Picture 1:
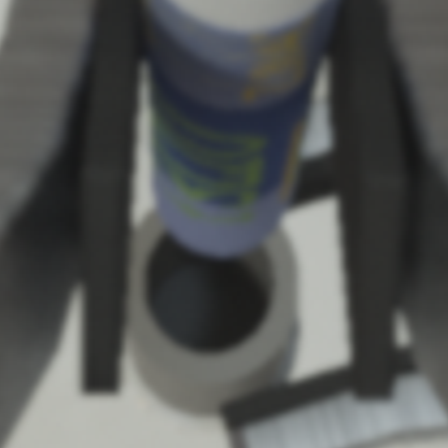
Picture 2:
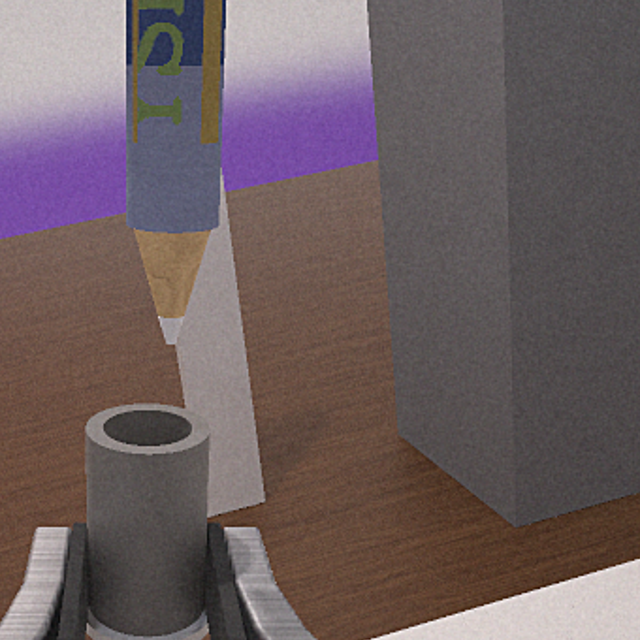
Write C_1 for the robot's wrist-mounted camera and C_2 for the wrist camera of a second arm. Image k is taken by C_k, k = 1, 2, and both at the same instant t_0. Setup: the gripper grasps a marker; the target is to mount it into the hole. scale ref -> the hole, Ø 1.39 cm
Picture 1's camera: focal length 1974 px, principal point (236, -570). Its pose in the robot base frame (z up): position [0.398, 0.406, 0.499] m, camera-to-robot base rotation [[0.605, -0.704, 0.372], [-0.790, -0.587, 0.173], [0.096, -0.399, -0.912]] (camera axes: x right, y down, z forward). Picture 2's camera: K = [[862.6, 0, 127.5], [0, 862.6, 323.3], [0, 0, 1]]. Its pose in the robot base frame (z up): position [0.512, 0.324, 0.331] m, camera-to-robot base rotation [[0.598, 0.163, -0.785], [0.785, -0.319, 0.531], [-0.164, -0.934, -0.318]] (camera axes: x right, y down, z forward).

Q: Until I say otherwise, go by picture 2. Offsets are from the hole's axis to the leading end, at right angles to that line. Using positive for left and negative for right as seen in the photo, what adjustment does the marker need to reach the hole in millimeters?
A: +3 mm
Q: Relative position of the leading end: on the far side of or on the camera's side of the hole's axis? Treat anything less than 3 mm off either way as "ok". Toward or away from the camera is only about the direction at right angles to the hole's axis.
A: ok
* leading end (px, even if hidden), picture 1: (218, 218)
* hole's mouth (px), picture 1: (209, 282)
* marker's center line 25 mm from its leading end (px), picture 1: (223, 161)
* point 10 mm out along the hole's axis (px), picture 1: (209, 265)
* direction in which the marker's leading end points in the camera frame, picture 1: [-0.03, 0.53, 0.84]
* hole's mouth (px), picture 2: (147, 427)
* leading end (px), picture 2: (170, 343)
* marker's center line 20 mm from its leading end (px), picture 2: (172, 209)
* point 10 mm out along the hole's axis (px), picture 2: (148, 366)
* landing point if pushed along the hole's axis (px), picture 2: (169, 431)
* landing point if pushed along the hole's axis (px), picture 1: (217, 245)
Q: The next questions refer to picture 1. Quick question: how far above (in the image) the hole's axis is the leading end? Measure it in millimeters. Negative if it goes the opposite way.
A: 4
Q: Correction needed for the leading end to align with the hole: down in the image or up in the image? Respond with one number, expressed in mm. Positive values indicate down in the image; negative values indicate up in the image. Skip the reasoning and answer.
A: 4
